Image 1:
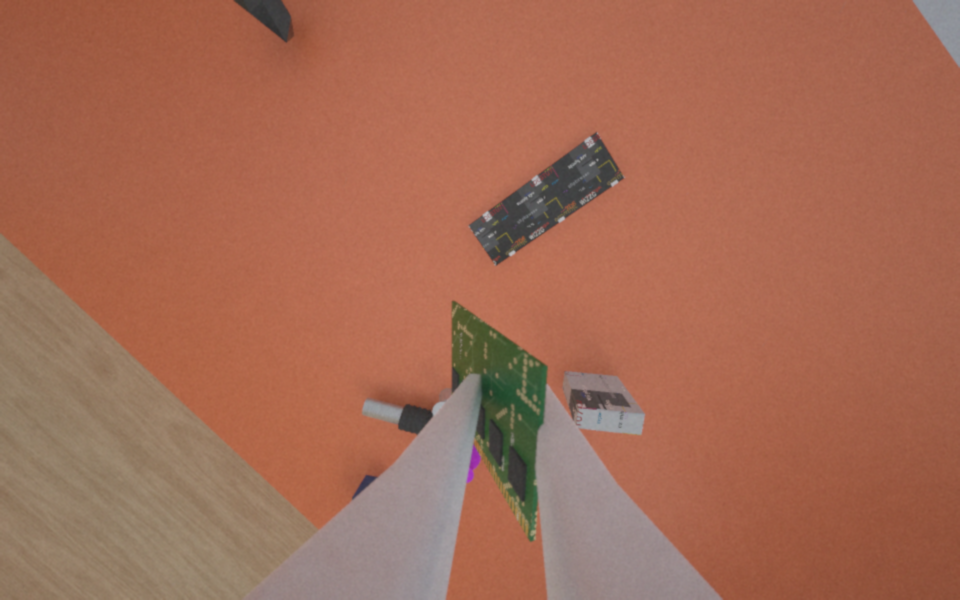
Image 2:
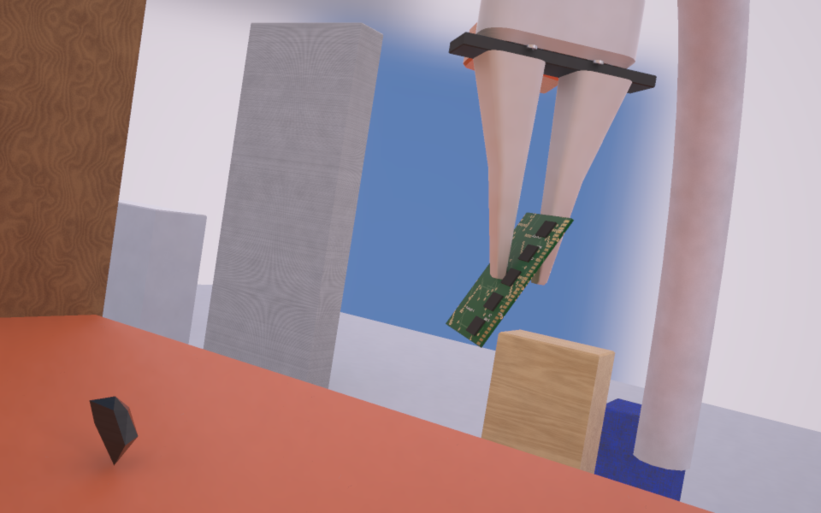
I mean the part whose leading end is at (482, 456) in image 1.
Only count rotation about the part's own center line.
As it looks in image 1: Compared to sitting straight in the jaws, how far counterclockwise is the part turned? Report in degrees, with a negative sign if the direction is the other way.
28

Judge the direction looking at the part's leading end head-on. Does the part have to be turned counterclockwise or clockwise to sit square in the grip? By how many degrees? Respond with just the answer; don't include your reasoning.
counterclockwise, 28°

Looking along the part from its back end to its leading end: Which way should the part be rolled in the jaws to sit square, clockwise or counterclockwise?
clockwise
